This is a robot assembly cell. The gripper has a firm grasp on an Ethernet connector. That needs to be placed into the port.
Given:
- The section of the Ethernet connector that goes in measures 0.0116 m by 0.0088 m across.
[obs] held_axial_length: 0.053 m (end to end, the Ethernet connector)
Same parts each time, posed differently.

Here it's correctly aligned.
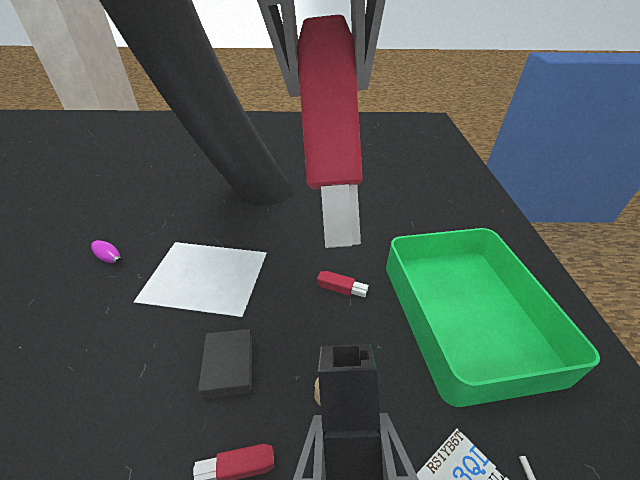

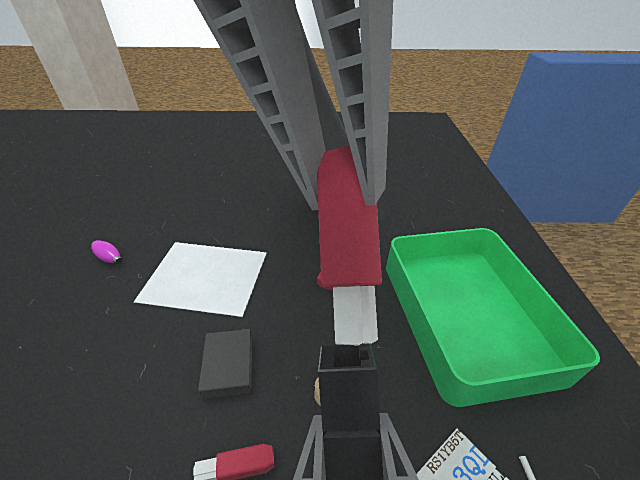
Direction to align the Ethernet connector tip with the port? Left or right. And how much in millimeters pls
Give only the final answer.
3 mm left
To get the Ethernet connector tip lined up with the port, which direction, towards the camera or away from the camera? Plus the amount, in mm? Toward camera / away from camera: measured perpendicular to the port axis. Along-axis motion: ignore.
2 mm towards
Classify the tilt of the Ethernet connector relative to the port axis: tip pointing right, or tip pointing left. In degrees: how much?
1° left
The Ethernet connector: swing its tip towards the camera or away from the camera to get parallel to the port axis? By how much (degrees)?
13° away
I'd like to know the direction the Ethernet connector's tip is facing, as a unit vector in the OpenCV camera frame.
[0.04, 0.99, -0.14]
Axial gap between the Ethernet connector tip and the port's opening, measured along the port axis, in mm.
3 mm
